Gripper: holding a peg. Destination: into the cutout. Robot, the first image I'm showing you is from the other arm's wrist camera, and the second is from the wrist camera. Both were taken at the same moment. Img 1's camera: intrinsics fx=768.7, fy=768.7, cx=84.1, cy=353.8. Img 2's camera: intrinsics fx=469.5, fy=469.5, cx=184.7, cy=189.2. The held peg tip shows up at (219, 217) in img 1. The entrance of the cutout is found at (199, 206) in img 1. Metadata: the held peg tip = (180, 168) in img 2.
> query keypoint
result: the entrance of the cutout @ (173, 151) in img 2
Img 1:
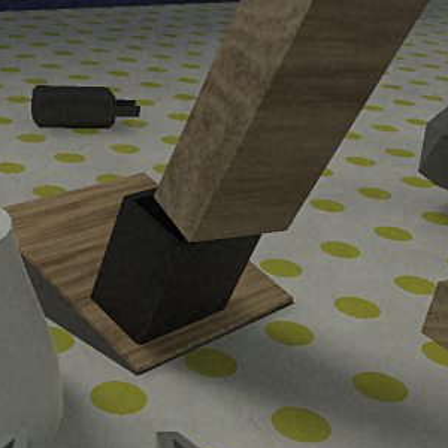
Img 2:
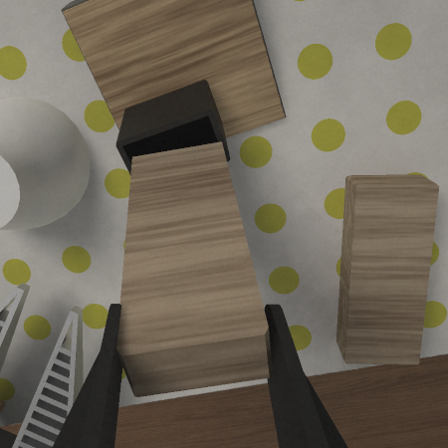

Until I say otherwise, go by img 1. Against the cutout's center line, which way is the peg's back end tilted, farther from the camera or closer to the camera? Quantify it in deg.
closer, 1.2°
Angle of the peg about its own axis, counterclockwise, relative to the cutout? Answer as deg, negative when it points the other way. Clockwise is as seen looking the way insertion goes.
-11.0
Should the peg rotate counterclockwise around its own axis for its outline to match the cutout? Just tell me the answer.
yes
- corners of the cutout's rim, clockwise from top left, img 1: (132, 200), (217, 176), (262, 213), (179, 241)
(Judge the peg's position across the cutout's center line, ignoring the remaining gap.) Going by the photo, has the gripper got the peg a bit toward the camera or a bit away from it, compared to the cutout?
A bit toward the camera, 4 mm.
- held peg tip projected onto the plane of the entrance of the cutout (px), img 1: (217, 221)
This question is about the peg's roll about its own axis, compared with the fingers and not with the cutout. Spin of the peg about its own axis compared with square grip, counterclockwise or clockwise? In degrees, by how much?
counterclockwise, 10.7°
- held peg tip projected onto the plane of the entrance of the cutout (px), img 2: (180, 166)
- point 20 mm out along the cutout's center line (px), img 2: (173, 174)
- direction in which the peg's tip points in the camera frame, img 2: [-0.05, -0.55, 0.83]
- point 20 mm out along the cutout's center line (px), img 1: (224, 148)
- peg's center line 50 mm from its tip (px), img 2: (187, 244)
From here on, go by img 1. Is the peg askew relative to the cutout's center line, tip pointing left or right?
left
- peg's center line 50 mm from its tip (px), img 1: (303, 60)
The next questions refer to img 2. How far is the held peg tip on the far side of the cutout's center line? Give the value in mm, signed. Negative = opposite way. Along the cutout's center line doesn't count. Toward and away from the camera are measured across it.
+7
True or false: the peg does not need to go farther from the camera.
True
